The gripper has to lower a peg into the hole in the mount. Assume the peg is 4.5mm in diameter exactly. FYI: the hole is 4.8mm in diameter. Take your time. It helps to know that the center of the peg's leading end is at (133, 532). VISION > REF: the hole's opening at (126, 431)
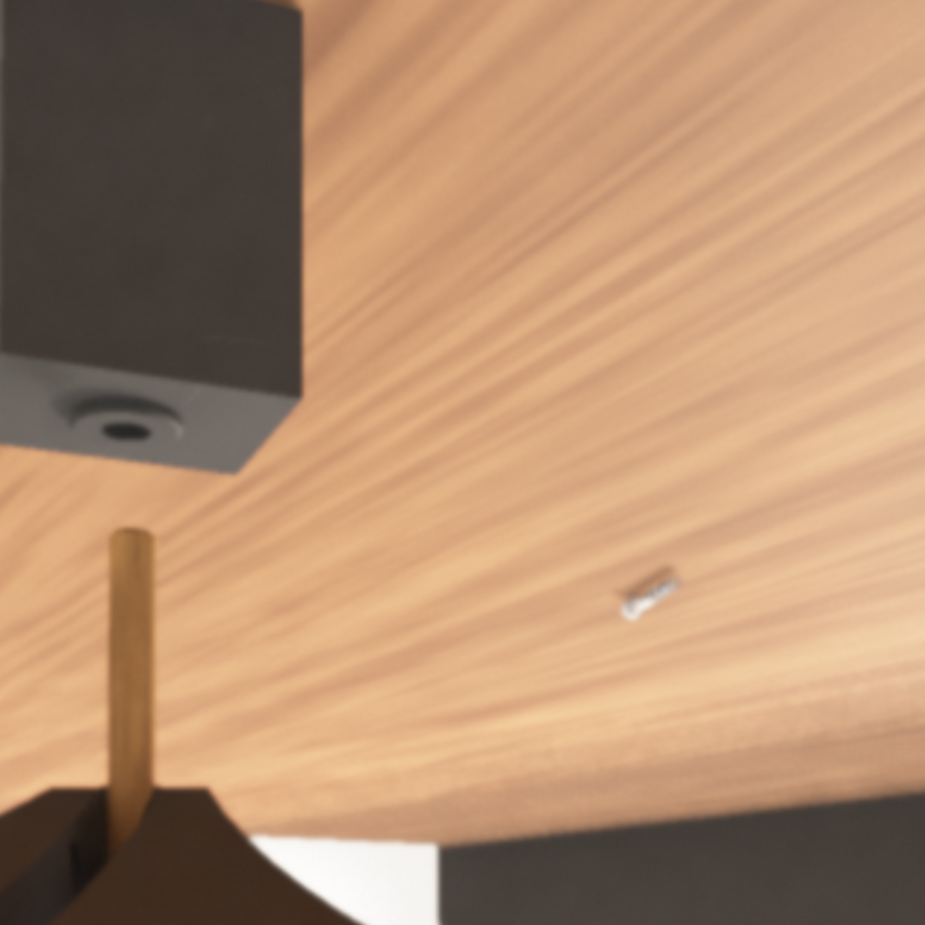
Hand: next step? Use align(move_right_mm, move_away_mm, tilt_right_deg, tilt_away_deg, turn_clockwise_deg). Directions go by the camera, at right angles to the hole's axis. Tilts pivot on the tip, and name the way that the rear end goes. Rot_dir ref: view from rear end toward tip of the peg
align(-0.7, -2.8, 0, 0, 0)
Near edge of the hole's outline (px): (126, 422)
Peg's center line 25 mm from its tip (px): (131, 793)
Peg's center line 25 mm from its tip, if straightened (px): (131, 793)
